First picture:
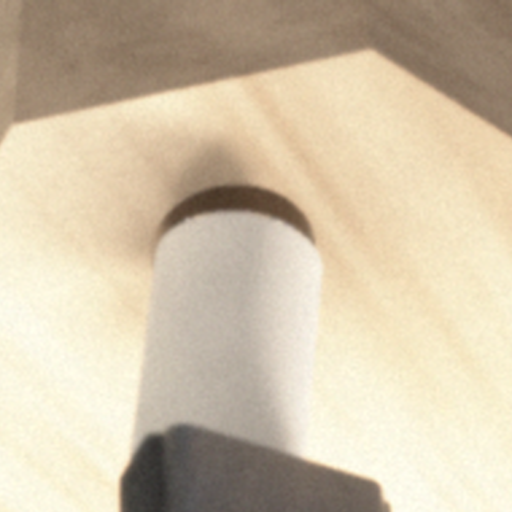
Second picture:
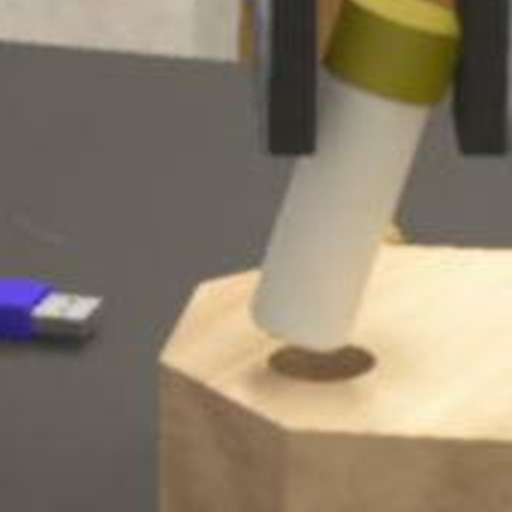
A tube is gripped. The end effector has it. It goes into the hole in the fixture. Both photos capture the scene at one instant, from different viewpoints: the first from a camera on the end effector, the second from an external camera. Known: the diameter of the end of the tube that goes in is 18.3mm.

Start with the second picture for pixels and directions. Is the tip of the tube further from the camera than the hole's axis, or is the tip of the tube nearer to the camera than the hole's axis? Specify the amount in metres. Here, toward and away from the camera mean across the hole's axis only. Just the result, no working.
0.002 m nearer

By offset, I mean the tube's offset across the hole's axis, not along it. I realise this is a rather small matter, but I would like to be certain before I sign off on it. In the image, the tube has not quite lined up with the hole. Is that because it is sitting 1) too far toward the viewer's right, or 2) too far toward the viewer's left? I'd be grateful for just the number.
2

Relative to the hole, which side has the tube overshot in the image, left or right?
Left

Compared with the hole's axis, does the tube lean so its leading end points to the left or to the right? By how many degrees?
18° left
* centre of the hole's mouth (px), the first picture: (232, 253)
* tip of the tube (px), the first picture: (239, 258)
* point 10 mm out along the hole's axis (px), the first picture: (236, 312)
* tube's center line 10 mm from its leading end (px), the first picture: (230, 337)
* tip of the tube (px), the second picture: (296, 328)
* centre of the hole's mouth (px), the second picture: (322, 361)
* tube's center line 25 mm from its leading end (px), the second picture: (342, 196)
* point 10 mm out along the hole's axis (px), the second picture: (323, 306)
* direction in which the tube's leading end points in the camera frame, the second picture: [-0.33, 0.93, 0.15]
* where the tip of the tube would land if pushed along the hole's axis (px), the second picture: (296, 365)
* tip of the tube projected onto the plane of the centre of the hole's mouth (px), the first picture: (235, 218)

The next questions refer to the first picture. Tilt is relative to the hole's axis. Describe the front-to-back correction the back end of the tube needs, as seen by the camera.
Leaning toward the camera

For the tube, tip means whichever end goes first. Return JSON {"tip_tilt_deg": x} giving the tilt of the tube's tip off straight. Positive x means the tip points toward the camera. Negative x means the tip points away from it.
{"tip_tilt_deg": 15}
